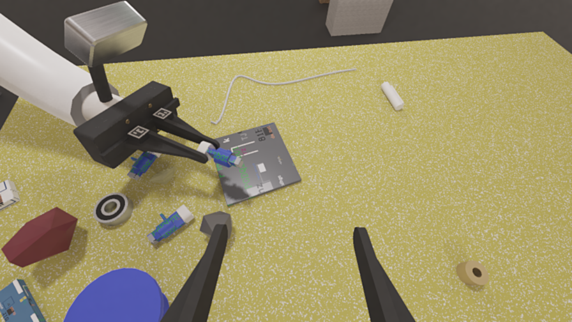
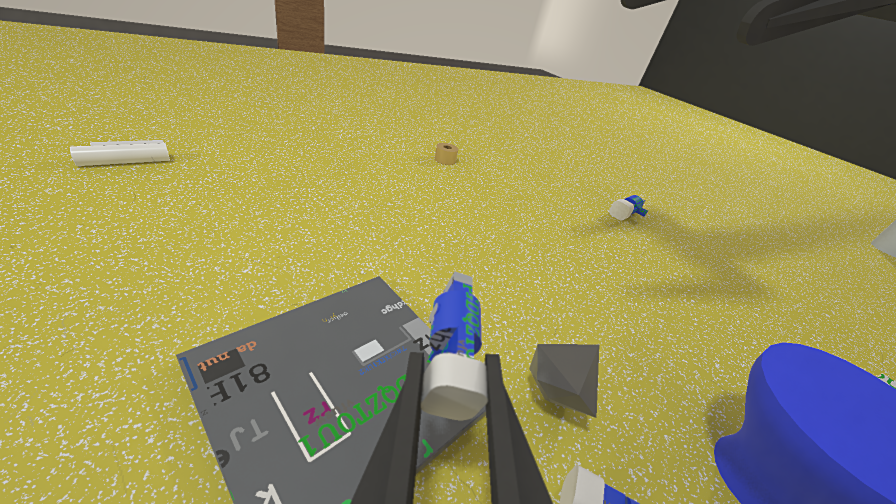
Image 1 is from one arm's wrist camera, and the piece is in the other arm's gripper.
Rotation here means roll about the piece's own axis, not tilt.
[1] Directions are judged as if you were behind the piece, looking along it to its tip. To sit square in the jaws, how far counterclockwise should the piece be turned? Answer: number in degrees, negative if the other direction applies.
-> +21
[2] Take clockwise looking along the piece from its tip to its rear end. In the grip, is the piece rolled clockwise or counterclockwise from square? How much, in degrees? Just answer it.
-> counterclockwise, 21°
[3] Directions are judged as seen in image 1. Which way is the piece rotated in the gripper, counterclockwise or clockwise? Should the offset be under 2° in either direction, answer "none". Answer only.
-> counterclockwise
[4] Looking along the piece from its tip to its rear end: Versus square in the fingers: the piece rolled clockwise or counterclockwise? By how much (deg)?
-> counterclockwise, 21°
